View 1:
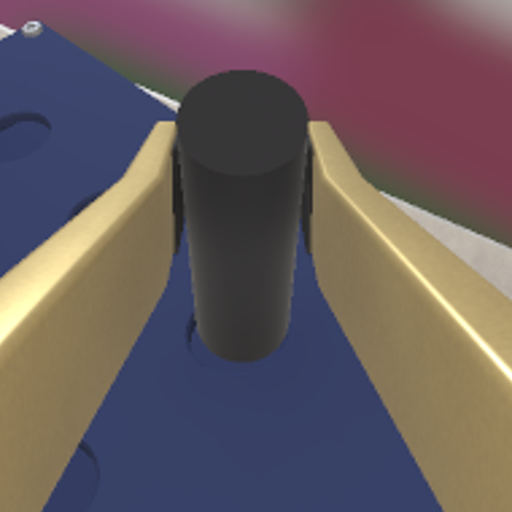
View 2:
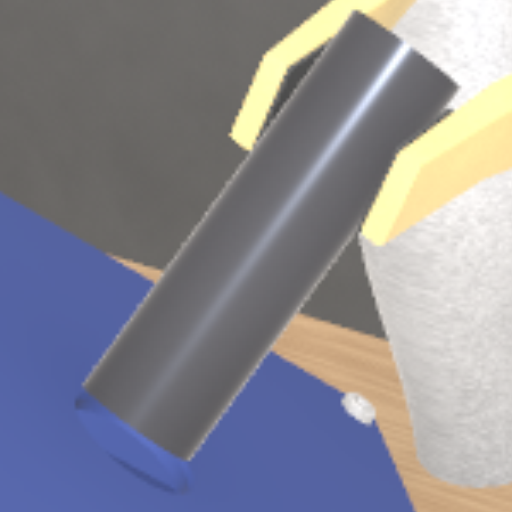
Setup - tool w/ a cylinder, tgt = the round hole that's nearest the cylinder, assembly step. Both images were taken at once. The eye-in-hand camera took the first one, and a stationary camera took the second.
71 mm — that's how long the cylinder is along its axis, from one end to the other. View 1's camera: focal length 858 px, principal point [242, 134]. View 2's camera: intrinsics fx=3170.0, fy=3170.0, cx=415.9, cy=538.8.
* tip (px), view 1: [242, 318]
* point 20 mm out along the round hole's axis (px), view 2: [212, 349]
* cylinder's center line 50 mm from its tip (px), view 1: [242, 195]
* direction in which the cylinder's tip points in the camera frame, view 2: [-0.59, 0.80, 0.07]
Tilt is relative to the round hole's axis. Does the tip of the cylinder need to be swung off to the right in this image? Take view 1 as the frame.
Yes.
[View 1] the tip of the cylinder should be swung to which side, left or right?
right
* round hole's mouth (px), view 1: [236, 330]
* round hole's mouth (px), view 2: [135, 442]
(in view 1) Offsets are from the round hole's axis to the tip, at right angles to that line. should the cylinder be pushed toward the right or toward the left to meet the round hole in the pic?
toward the left
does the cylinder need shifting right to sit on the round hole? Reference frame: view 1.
no
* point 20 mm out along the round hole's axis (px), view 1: [224, 270]
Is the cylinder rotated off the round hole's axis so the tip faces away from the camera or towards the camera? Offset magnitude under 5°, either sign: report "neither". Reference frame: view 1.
away
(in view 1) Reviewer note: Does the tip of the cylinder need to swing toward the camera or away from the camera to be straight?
The tip needs to swing 15° toward the camera.
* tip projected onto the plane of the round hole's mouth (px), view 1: [244, 326]
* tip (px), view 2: [136, 422]
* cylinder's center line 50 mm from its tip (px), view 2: [325, 161]
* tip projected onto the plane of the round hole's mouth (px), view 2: [125, 436]
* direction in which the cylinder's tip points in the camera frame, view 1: [0.00, 0.59, 0.80]
